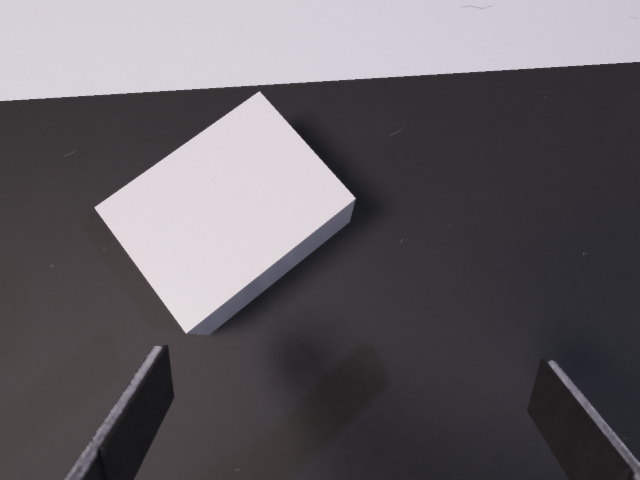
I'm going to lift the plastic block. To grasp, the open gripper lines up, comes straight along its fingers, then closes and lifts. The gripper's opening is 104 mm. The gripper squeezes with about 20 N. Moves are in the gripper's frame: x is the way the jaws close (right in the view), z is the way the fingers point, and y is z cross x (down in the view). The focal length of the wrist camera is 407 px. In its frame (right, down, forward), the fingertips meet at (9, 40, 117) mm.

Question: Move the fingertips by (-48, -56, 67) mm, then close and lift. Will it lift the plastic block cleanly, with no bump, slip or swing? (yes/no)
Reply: no

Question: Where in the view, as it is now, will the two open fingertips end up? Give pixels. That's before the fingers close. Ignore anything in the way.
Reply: (97, 139) and (361, 148)
